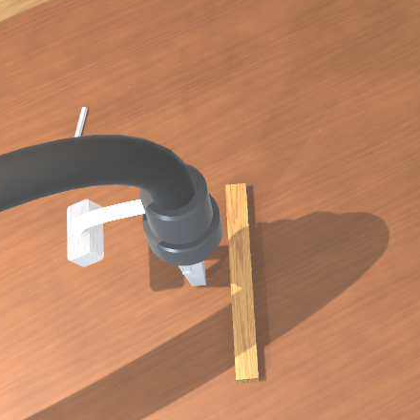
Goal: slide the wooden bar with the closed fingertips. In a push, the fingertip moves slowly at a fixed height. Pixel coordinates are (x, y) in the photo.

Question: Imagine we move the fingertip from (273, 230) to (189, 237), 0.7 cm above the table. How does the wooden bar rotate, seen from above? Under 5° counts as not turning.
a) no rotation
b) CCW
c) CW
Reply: b
